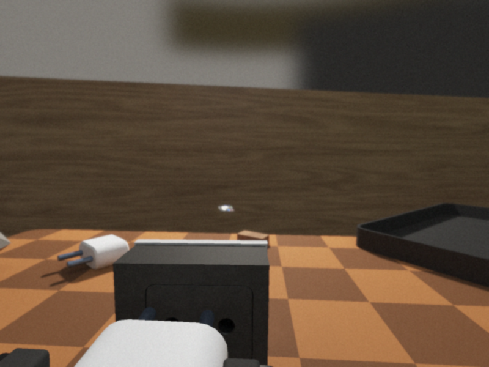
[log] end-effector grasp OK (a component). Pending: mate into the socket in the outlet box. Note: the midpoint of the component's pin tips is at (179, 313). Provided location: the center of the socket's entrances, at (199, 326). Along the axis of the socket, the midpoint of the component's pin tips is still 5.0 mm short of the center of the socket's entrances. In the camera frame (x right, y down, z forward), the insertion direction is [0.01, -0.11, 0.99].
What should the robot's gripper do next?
Twist the component 2° counterclockwise, as seen from its back end. Shift the component 7.8 mm right and 5.4 mm farther from the camera. Then guide it straight in.

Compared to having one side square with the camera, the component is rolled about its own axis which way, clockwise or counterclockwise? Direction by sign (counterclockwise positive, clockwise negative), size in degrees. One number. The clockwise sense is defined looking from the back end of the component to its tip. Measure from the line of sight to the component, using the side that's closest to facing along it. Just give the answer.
+21

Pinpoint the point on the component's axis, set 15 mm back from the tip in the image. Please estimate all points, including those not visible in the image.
(165, 345)

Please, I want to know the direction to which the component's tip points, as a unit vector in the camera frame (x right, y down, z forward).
[0.01, -0.11, 0.99]

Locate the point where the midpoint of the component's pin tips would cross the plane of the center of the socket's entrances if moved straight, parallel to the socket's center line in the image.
(182, 305)
